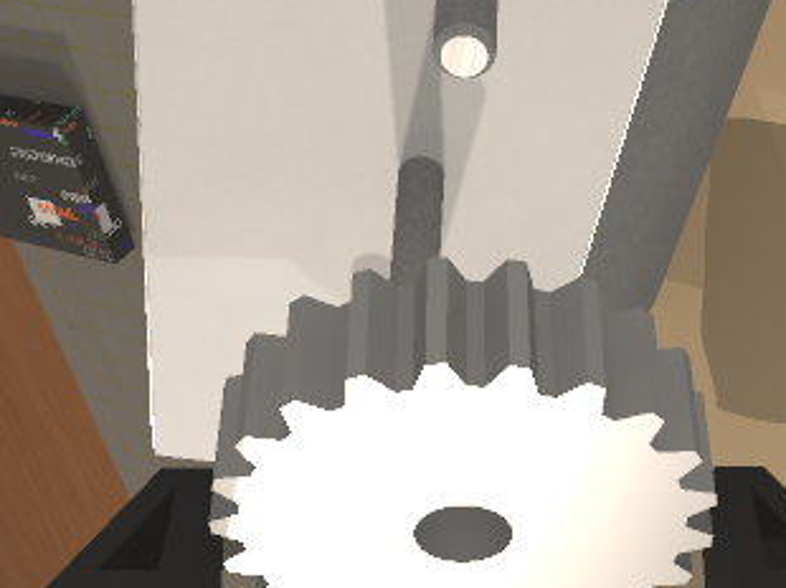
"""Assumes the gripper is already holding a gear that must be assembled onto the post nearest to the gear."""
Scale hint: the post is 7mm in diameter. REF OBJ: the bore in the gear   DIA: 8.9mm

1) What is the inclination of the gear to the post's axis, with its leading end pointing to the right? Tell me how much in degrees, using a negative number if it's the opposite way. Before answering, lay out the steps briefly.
Leading end at (462, 434)
10 mm back along its center line: (463, 521)
If it were straight, that would be at (459, 521)
The difference has a component of 3.4 px to the right
At about 11.1 px/mm, that's 3.4 / 11.1 = 0.3 mm
Its rear end leans asin(0.3 / 10) = 2° that way, so its leading end points to the left
So: -2
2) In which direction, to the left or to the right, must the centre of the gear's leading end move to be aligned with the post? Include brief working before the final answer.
Leading end at (462, 434), post at (464, 56)
Gap along the axis ≈ 47.3 mm
Pushed straight on, it lands at (475, 106)
Its miss has a component of 12.8 px to the right
Scale that way ≈ 9.06 px/mm
Offset = 12.8 / 9.06 = 1.4 mm
So: left
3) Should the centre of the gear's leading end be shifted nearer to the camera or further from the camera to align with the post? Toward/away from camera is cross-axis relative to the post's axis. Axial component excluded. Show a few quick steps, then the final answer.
Leading end at (462, 434), post at (464, 56)
Gap along the axis ≈ 47.3 mm
Pushed straight on, it lands at (475, 106)
Its miss has a component of 49.3 px further from the camera
Scale that way ≈ 7.69 px/mm
Offset = 49.3 / 7.69 = 6.4 mm
So: nearer
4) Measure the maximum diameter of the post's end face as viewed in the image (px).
47 px
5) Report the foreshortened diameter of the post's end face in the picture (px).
41 px
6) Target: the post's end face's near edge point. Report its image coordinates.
(465, 36)
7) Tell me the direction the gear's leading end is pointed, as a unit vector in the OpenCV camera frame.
[0.00, -0.84, 0.54]
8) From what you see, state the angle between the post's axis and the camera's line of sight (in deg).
36°
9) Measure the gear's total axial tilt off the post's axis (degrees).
2°
